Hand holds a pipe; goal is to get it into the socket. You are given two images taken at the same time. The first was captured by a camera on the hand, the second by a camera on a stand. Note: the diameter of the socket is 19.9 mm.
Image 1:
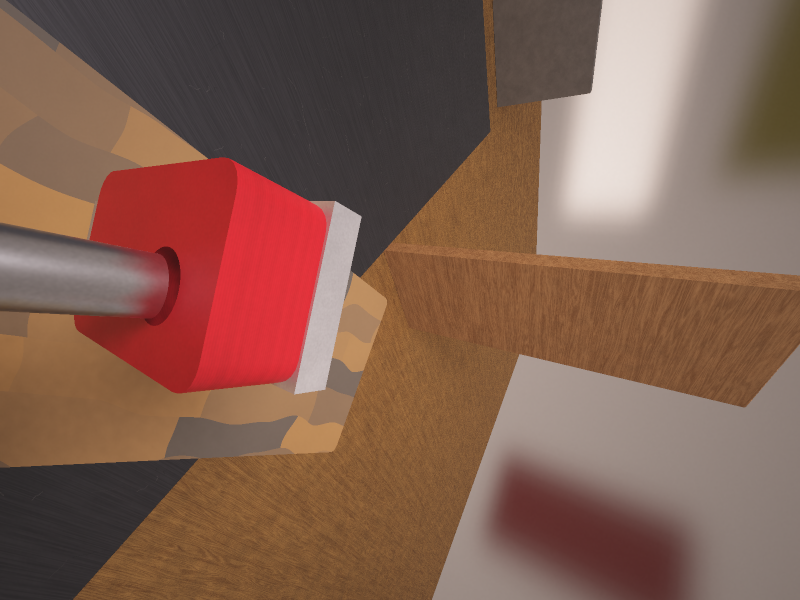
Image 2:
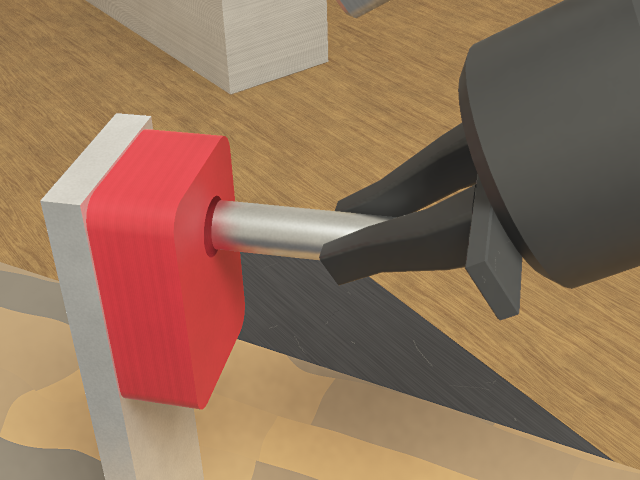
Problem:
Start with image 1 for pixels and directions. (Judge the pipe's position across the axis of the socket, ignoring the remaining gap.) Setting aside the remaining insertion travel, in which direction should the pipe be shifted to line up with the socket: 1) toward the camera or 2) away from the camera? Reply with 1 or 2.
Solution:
2
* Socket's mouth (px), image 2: [214, 226]
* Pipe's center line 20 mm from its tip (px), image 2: [279, 230]
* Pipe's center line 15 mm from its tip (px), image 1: [66, 275]
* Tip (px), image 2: [218, 224]
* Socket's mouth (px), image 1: [159, 285]
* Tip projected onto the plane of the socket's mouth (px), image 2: [214, 224]
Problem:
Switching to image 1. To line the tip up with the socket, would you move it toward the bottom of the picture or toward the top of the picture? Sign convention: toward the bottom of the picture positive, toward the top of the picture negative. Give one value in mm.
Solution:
-0.3
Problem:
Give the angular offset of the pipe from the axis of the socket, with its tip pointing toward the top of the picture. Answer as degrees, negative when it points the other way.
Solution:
1.4
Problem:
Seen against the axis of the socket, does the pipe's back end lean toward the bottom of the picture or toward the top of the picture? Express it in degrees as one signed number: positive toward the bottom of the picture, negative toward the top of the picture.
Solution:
1.4
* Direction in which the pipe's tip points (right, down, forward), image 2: [-0.98, -0.10, 0.17]
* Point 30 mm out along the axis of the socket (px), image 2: [305, 236]
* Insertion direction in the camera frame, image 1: [0.50, 0.11, 0.86]
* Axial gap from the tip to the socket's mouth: 1.6 mm
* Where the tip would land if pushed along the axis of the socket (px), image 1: [160, 287]
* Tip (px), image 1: [152, 286]
